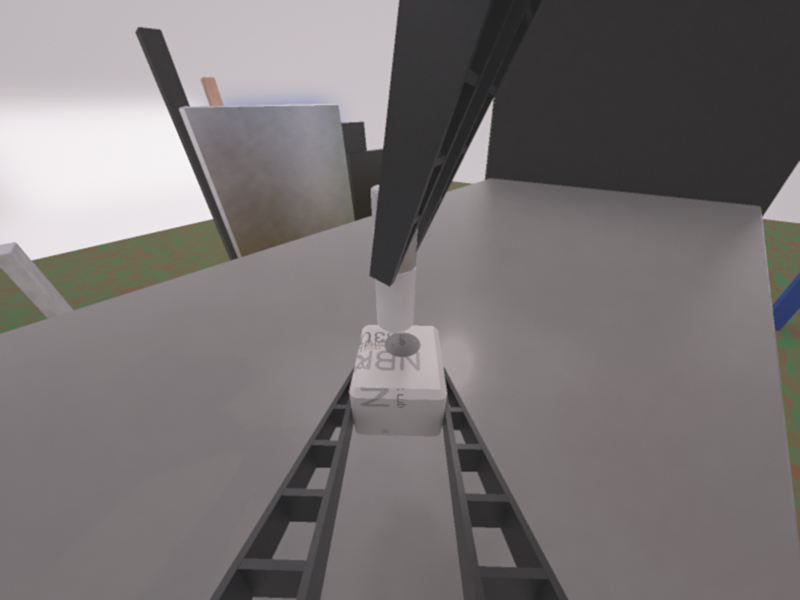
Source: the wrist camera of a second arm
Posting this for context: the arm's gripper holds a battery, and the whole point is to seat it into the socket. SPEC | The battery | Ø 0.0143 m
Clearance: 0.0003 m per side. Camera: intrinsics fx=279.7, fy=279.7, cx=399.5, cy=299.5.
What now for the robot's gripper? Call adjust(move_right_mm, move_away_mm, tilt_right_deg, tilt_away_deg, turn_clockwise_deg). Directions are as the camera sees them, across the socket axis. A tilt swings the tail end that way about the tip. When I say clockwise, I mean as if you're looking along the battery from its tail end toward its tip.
adjust(2.8, -1.4, 0, 0, 0)
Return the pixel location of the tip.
(395, 321)
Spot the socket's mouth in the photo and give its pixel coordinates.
(402, 344)
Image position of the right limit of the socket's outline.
(420, 344)
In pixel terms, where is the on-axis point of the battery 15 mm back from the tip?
(395, 288)
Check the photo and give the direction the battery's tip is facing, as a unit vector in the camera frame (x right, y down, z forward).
[-0.01, 0.83, 0.55]
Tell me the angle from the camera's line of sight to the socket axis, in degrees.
47.7 deg
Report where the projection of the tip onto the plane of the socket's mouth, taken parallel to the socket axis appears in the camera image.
(395, 341)
